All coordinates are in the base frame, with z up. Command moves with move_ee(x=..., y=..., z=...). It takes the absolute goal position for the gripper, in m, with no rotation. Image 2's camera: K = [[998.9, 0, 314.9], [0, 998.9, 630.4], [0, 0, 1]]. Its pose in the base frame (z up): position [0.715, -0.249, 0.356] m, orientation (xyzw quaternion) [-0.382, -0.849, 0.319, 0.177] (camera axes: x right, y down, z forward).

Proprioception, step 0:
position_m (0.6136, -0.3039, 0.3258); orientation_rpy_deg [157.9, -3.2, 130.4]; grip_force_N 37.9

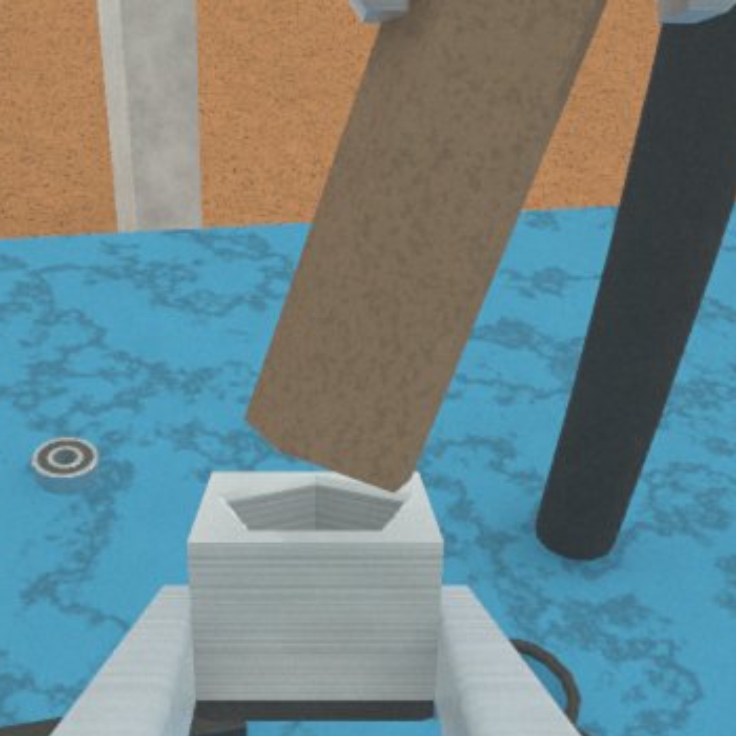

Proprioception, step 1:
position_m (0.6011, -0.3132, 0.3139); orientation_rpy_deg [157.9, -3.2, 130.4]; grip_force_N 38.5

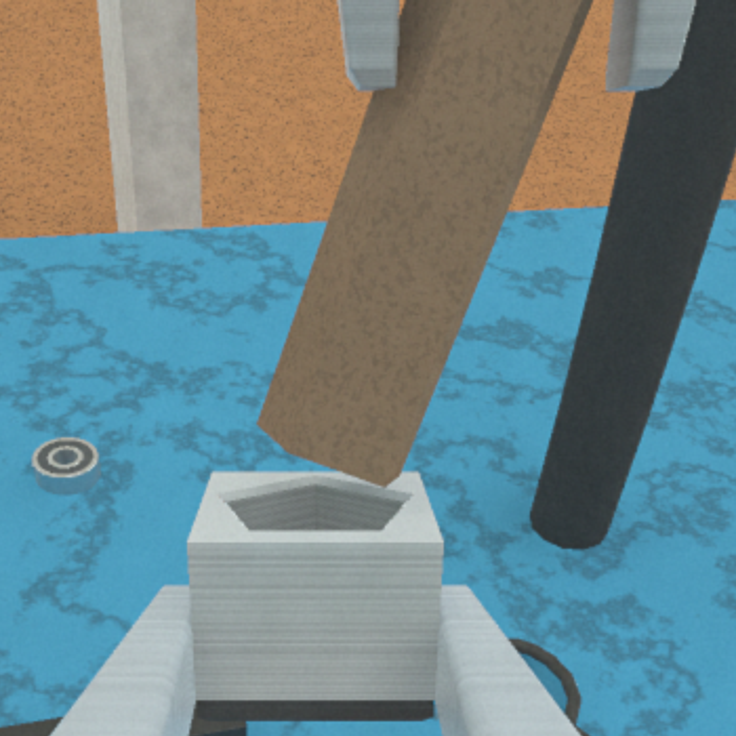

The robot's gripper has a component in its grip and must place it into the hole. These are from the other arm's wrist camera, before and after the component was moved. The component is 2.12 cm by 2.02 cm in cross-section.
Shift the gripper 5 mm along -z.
move_ee(x=0.6011, y=-0.3132, z=0.3089)
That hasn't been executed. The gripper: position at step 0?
(0.6136, -0.3039, 0.3258)
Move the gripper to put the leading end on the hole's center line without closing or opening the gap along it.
move_ee(x=0.6048, y=-0.3129, z=0.3151)
